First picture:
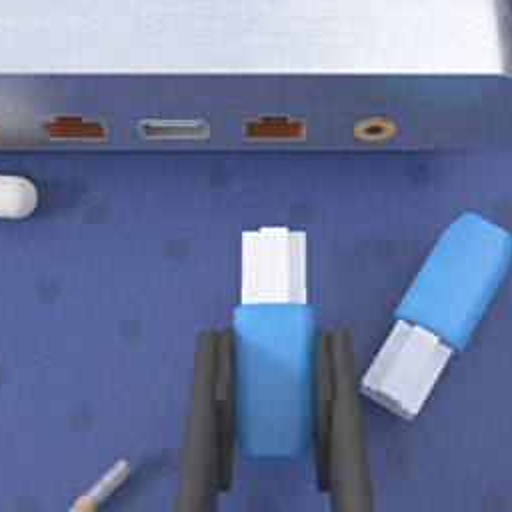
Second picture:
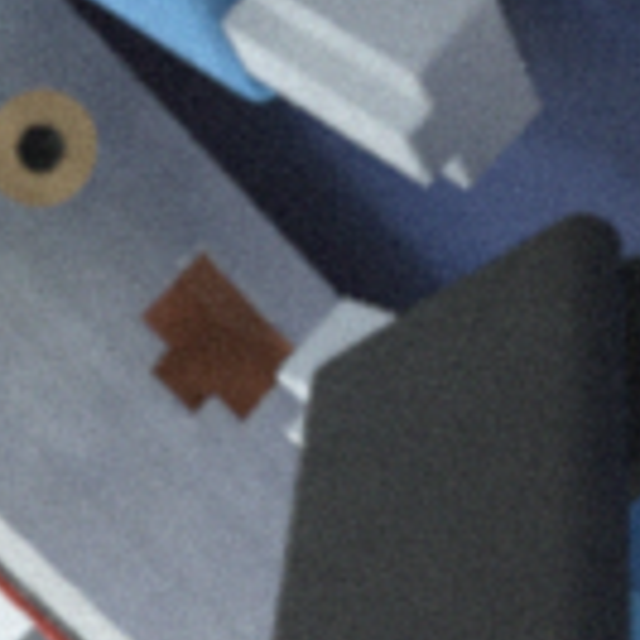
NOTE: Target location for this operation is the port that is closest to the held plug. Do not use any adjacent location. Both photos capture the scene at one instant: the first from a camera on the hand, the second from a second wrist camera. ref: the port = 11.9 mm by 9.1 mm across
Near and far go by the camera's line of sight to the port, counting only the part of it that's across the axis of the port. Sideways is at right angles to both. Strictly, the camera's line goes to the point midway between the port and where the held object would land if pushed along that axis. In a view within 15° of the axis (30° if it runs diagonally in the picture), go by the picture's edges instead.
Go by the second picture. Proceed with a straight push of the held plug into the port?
Yes. It's lined up and straight, so guide it straight in.
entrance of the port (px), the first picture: (274, 130)
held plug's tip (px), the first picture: (273, 238)
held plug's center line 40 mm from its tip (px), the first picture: (274, 449)
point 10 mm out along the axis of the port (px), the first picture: (274, 174)
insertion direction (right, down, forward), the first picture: [0.00, -0.93, 0.37]
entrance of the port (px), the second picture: (222, 337)
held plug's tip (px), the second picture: (363, 393)
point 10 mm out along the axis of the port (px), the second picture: (277, 359)
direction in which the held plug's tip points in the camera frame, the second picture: [-0.51, -0.07, 0.86]
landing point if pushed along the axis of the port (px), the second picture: (223, 338)
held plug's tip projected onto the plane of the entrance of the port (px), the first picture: (273, 130)
